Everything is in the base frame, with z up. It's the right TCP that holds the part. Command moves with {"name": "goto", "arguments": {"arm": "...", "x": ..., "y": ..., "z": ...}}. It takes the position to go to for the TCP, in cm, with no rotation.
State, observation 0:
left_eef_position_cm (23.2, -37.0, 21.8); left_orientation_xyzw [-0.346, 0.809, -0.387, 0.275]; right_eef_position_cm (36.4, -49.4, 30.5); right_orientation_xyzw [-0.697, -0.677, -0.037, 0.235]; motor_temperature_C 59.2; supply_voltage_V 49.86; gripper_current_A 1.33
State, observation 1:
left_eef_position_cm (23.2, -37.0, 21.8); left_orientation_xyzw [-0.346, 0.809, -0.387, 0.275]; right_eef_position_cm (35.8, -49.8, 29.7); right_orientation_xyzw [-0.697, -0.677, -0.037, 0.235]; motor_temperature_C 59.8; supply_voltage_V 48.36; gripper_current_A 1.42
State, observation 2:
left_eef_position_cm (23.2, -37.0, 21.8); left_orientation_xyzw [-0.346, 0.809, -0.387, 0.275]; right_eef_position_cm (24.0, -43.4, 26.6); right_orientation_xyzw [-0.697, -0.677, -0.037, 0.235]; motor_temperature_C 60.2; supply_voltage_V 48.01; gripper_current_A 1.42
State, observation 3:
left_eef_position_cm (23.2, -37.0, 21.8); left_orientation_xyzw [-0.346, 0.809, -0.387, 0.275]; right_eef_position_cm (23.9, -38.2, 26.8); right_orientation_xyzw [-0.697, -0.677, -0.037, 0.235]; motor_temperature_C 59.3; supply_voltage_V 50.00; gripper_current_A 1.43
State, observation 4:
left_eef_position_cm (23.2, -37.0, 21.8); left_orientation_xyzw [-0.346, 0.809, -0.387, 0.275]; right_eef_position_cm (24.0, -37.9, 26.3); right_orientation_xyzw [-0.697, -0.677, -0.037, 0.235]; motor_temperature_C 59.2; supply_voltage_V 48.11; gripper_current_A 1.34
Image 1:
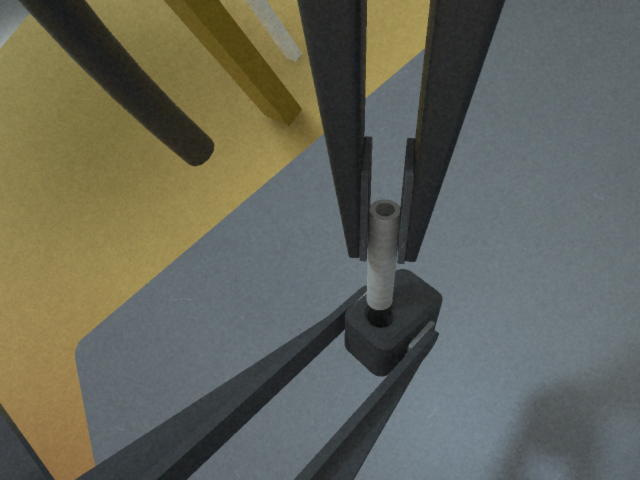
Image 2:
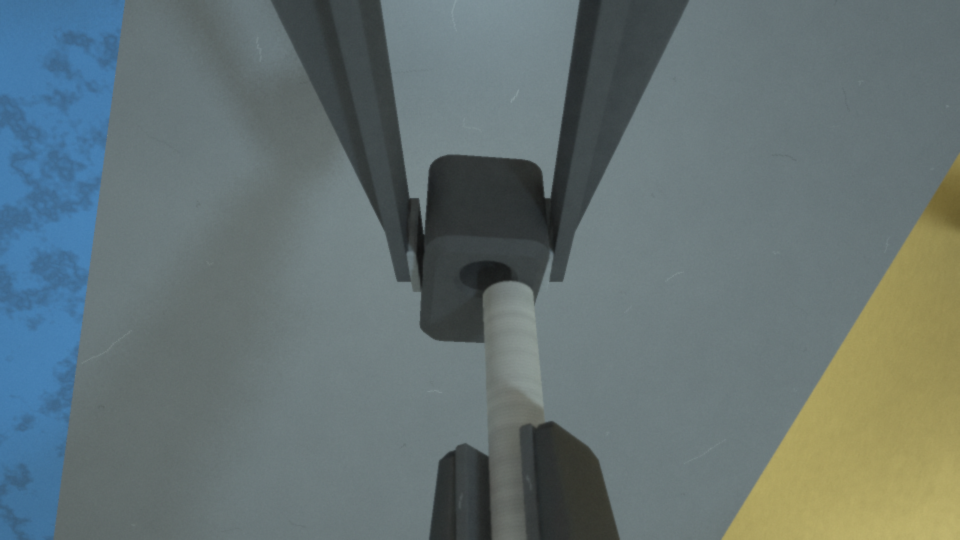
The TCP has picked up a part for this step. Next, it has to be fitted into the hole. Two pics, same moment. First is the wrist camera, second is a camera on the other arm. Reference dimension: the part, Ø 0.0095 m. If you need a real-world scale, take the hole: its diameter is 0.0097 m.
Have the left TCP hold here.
{"name": "goto", "arguments": {"arm": "left", "x": 23.2, "y": -37.0, "z": 21.8}}
